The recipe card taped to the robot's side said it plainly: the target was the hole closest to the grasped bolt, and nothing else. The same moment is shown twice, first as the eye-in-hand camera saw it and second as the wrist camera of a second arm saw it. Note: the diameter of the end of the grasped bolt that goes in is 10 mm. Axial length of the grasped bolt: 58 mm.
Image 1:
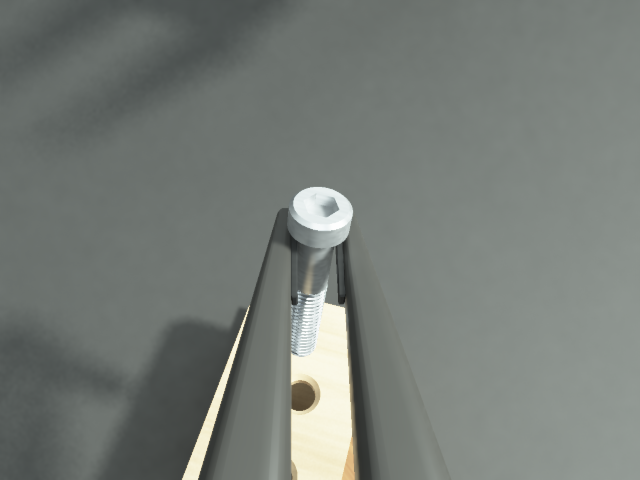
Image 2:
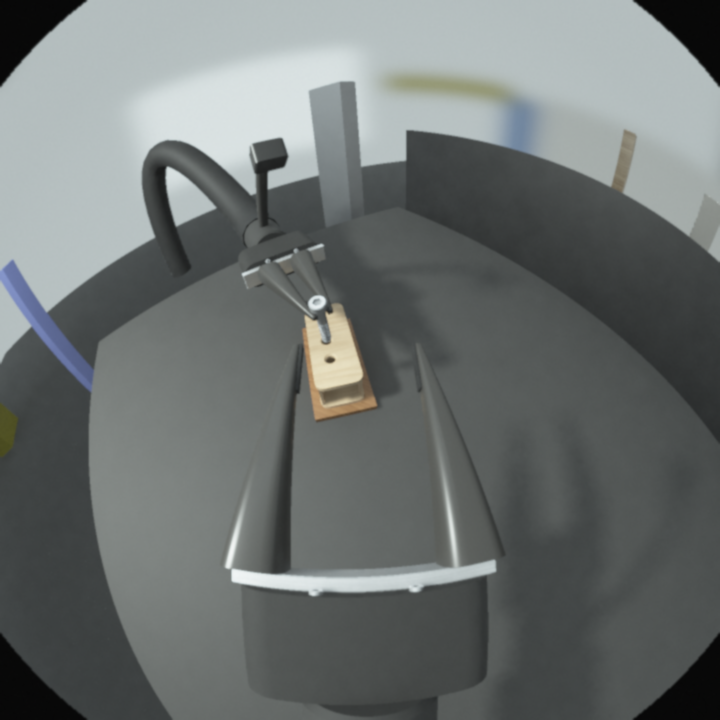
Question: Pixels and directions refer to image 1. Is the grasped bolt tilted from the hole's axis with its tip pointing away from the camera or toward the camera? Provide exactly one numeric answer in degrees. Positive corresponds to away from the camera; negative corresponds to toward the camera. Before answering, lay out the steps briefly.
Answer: If it were straight, the grasped bolt would be seen about 22° from end-on
It's seen about 34° from end-on
Its top leans 34 - 22 = 12° away from the camera, so its tip points toward the camera
Final answer: -12
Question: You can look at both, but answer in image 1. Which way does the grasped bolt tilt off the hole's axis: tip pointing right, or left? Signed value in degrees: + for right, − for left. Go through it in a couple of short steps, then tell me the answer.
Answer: Tip at (300, 344)
50 mm back along its center line: (317, 230)
If it were straight, that would be at (298, 262)
The difference has a component of 20.0 px right
At about 4.11 px/mm, that's 20.0 / 4.11 = 4.9 mm
Its top leans asin(4.9 / 50) = 6° that way, so its tip points left
Final answer: -6
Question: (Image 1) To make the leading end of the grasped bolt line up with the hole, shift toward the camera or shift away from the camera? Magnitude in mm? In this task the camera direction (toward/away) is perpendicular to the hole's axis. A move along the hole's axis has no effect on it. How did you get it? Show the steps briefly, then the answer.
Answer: Image 1: tip at (300, 344), hole at (299, 393)
Image 2: tip at (326, 338), hole at (330, 358)
Let g be the gap along the axis, d the offset away from image 1's camera, and s the offset to the right in image 1
s ≈ 0.6 mm
In image 1 it looks 15.0 mm out along the axis: 0.3 g + 0.95 d = 15.0
In image 2 it looks 20.4 mm out along the axis: 0.66 g - 0.72 d - 0.23 s = 20.4
Solving: g = 36.0 mm, d = 4.4 mm
Final answer: toward, 4.4 mm
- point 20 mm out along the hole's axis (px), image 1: (299, 375)
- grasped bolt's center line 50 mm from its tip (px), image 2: (318, 308)
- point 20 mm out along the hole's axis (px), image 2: (327, 346)
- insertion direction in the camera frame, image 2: [0.06, 0.64, 0.77]
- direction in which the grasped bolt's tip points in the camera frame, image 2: [0.04, 0.46, 0.89]
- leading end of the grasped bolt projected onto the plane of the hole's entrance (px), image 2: (331, 361)
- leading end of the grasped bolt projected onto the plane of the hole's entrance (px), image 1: (301, 381)
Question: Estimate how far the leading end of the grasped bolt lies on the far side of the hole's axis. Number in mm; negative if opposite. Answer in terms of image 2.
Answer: -4.4
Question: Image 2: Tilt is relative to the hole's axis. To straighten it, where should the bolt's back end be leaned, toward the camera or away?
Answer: It should be leaned away from the camera.
